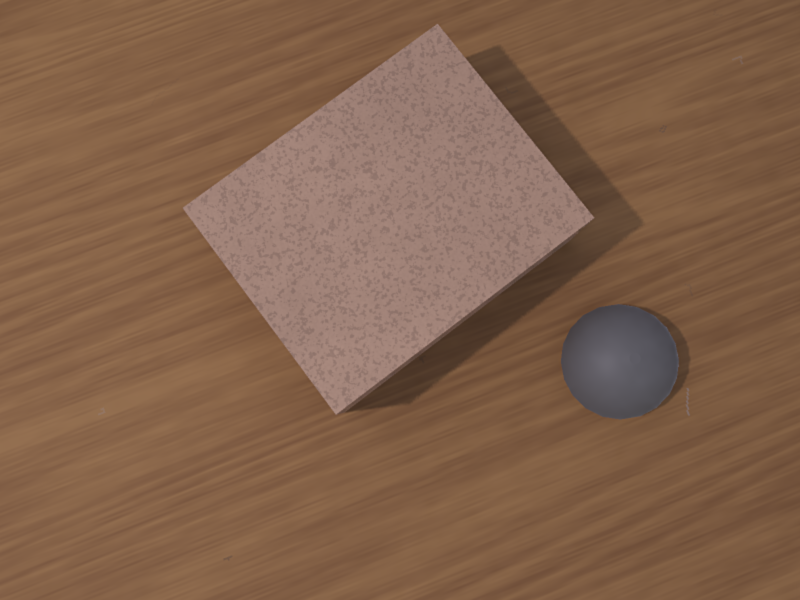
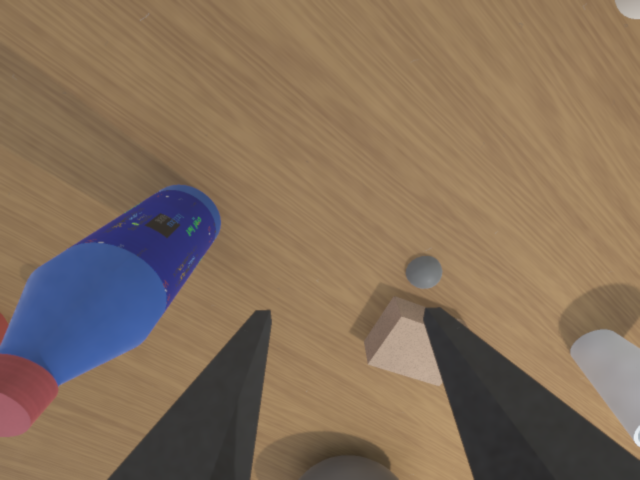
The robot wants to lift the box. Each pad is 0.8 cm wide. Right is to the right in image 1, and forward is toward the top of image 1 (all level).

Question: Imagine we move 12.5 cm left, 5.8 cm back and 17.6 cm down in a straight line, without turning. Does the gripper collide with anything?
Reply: Yes.
